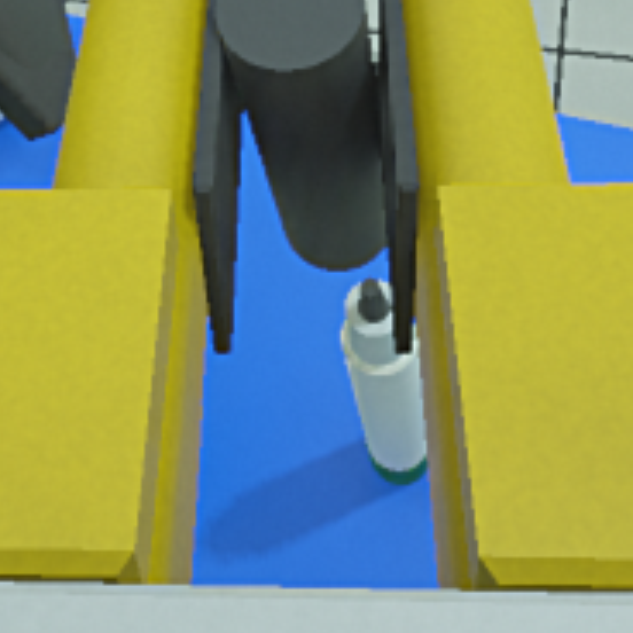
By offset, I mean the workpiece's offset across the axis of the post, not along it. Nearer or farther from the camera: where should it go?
farther
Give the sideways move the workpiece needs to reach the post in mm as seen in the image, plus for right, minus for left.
+2.1 mm
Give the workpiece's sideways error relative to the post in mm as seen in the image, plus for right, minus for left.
-2.1 mm
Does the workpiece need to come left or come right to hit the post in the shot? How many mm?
Right, 2.1 mm
